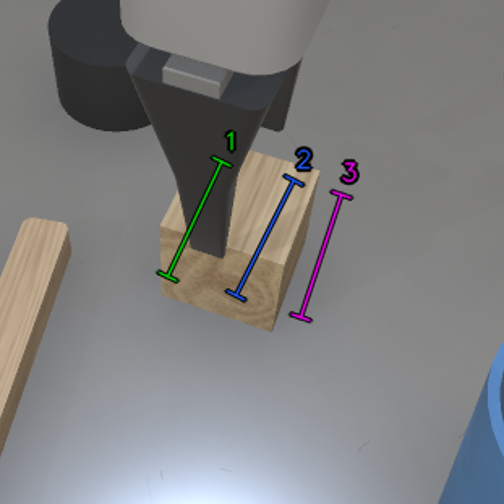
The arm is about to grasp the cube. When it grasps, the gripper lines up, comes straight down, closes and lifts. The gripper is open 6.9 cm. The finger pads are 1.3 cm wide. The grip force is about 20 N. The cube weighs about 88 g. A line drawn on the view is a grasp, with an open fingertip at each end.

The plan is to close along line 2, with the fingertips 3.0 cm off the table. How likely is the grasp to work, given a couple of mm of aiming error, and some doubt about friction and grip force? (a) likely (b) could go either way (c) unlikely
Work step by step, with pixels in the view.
Open fingertips: (235, 295) and (293, 180)
Way in: clear.
The fingers overlap it by 2.3 cm from their tips.
Width at the pads: 5.3 cm
Once gripped, the pads press on it head-on.
Weight: about 88 g
Center of mass: (238, 234), 1.2 cm horizontally from the middle of where it's gripped
The pads can hold that.
Answer: a
